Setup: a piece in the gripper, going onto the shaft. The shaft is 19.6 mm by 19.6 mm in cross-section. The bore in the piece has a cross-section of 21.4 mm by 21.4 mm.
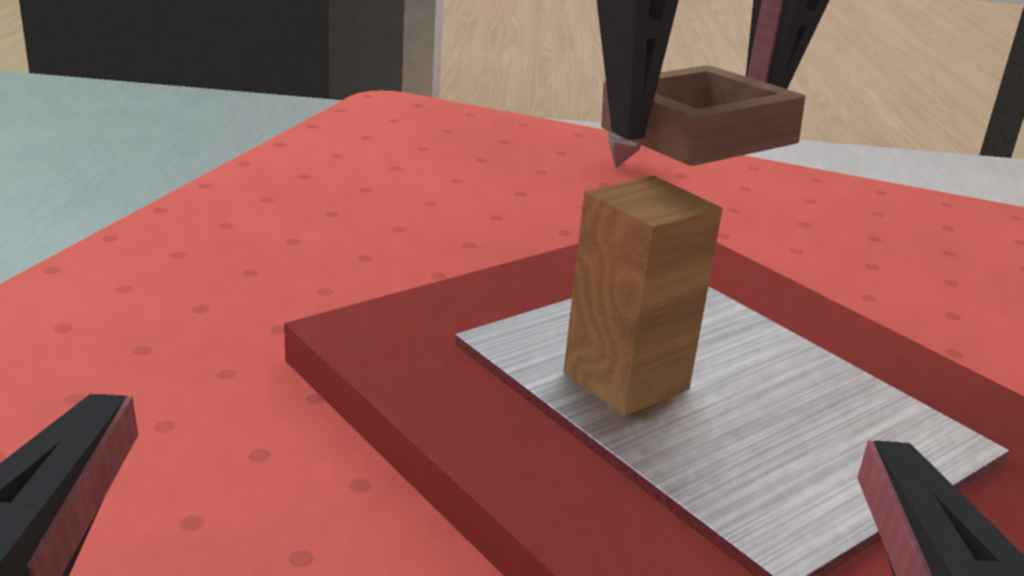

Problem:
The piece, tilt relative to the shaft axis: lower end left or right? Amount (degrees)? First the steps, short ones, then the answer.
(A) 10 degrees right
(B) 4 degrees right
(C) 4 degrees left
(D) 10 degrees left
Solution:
Lower end at [698, 135]
10 mm back along its center line: [702, 87]
If it were straight, that would be at [706, 87]
The difference has a component of 3.4 px left
At about 5.02 px/mm, that's 3.4 / 5.02 = 0.7 mm
Its back end leans asin(0.7 / 10) = 4° that way, so its lower end points right
Answer: B

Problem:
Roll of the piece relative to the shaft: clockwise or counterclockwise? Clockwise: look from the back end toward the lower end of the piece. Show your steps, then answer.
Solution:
Across its lower end, its midline runs from [642, 146] to [750, 124]
Matched to the shaft, that would run from [646, 148] to [745, 123]
So it's rolled about 6° clockwise
Answer: Clockwise

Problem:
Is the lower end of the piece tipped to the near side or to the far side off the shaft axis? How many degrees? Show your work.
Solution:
If it were straight, the piece would be seen about 72° from end-on
It's seen about 73° from end-on
Its back end leans 73 - 72 = 1° to the far side, so its lower end points to the near side
Answer: Near side, 1 degree

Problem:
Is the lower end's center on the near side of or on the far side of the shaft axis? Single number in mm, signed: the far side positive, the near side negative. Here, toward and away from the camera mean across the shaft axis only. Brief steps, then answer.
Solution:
Lower end at [698, 135], shaft at [653, 199]
Gap along the axis ≈ 10.0 mm
Pushed straight on, it lands at [690, 180]
Its miss has a component of 24.2 px to the far side
Scale that way ≈ 1.75 px/mm
Offset = 24.2 / 1.75 = 13.8 mm
Answer: 13.8
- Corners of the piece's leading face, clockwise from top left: [598, 127], [704, 108], [802, 143], [690, 167]
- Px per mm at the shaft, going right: 5.1
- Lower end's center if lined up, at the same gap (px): [660, 152]
